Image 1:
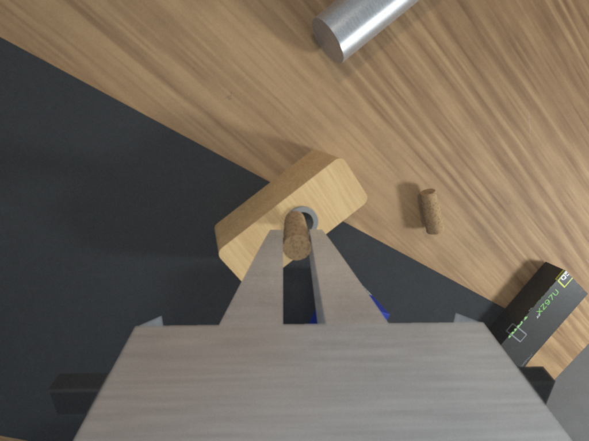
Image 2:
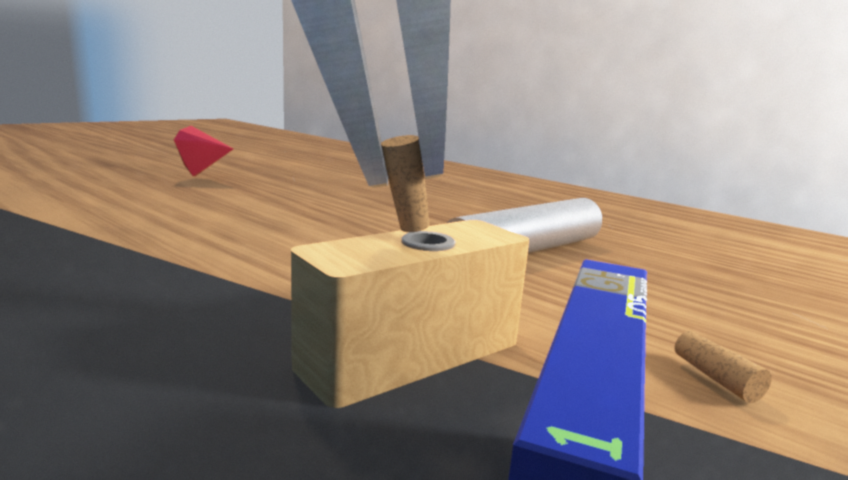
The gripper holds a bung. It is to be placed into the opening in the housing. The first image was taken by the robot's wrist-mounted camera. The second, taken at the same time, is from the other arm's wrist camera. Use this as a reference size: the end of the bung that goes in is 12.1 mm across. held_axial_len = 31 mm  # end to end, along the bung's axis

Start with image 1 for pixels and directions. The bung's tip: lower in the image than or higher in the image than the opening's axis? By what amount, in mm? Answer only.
Higher, 3 mm
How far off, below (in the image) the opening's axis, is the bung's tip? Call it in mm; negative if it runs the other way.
-3
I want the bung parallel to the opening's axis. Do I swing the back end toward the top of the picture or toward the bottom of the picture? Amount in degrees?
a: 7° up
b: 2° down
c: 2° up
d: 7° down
a
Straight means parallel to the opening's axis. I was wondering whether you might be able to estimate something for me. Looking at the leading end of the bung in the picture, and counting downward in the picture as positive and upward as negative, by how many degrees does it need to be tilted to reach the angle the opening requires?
+7°
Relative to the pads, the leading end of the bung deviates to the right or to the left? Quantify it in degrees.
0°
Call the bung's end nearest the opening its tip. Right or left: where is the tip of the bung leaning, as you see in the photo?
right
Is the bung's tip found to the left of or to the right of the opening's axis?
Left
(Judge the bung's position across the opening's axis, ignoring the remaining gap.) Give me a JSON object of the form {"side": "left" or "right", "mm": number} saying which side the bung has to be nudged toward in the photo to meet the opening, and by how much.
{"side": "right", "mm": 5}
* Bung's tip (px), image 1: [294, 219]
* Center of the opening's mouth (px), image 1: [301, 223]
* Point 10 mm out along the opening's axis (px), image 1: [307, 229]
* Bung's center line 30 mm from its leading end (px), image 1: [296, 246]
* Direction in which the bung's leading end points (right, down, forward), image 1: [-0.03, -0.41, 0.91]
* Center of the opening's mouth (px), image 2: [428, 238]
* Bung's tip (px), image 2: [415, 226]
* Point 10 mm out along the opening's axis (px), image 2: [430, 210]
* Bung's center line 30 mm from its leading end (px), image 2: [400, 143]
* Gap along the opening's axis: 3 mm
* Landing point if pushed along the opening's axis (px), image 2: [414, 235]
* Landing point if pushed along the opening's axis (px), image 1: [293, 218]
